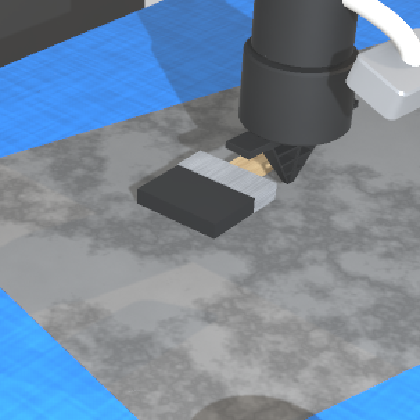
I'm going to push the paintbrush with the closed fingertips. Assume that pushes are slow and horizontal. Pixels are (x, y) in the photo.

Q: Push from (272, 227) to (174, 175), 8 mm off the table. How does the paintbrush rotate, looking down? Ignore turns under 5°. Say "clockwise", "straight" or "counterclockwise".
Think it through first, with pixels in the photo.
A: In the photo, it goes mostly left.
The center of mass is at (233, 177).
The push's line passes below the center of mass.
Pushing left, below the center of mass, turns it clockwise.
Answer: clockwise
